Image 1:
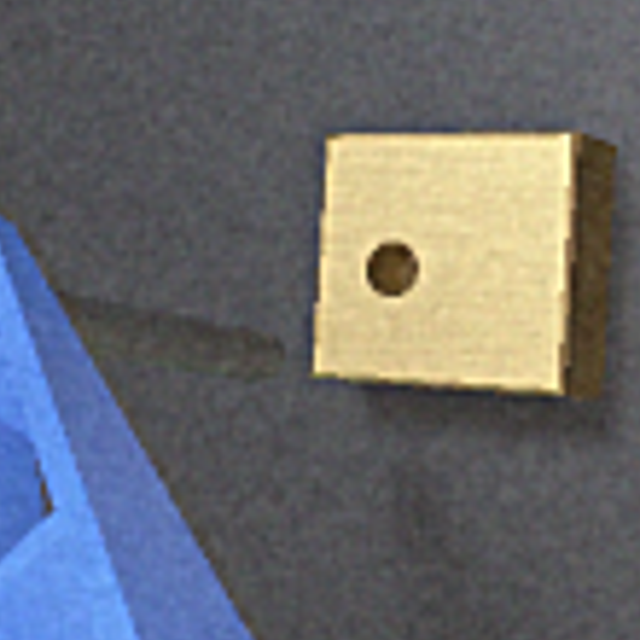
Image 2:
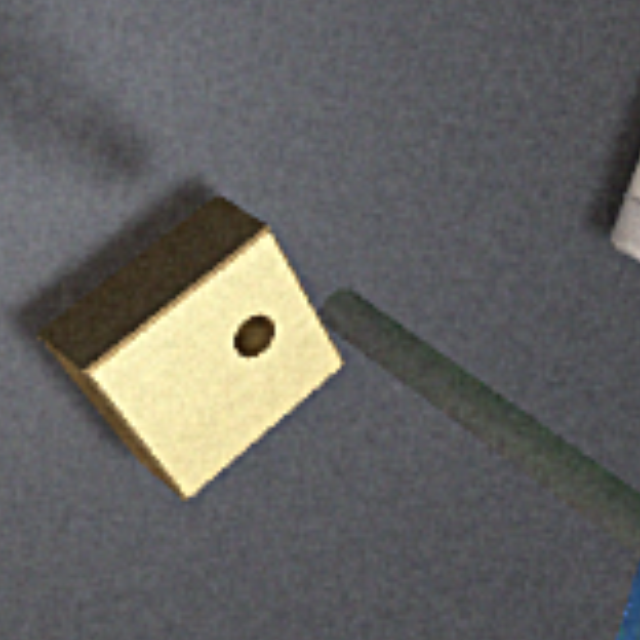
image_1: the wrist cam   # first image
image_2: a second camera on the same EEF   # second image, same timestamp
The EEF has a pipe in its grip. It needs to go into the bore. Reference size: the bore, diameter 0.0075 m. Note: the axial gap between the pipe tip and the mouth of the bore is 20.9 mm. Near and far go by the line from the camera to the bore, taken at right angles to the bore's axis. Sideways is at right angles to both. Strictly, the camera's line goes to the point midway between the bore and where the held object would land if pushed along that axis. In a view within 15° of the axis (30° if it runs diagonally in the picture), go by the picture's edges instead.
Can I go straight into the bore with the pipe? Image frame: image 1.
No. Shift the pipe 13.4 mm up in the image and 5.3 mm closer to the camera. Then push it straight in.

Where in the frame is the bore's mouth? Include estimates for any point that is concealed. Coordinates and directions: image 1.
(391, 268)

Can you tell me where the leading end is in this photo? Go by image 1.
(261, 356)

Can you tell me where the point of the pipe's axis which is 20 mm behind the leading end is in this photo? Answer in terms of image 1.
(181, 342)

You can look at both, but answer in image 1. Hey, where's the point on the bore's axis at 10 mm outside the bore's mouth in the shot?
(357, 261)

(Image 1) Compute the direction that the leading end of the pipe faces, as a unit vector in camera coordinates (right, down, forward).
[0.59, 0.13, 0.79]

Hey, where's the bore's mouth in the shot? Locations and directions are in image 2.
(254, 336)

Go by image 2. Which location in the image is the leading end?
(339, 308)

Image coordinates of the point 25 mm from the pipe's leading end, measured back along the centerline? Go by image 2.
(452, 389)

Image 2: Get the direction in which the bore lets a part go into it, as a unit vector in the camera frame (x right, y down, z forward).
[-0.73, -0.42, 0.54]

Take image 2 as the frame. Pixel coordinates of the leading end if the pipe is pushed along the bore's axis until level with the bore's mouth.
(254, 252)

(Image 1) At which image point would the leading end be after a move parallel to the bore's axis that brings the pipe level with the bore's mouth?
(339, 364)
